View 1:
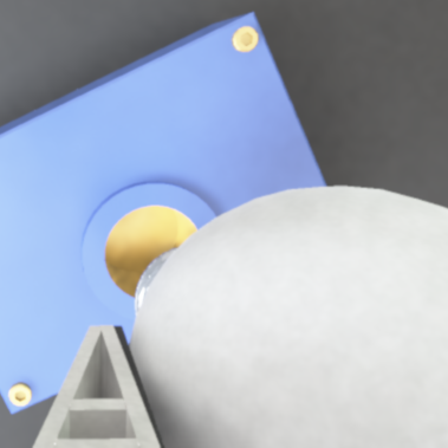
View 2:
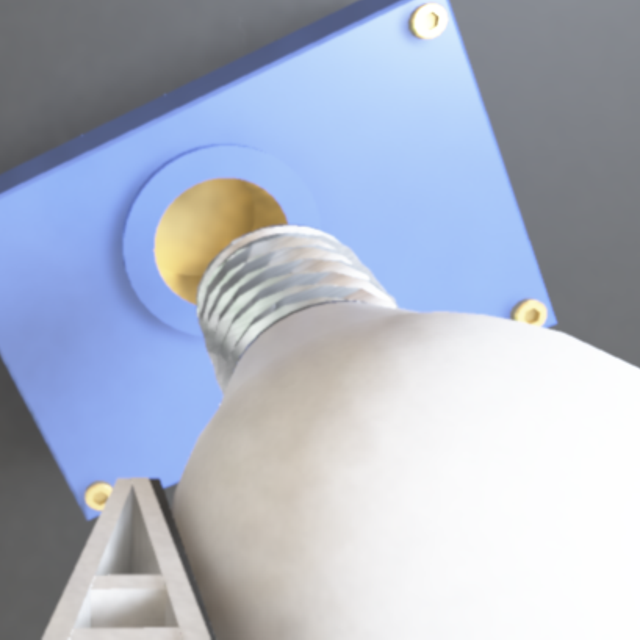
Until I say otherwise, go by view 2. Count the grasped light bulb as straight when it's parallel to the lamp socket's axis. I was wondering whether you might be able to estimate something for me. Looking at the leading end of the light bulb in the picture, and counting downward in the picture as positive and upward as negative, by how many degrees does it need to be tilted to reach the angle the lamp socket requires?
+10.7°
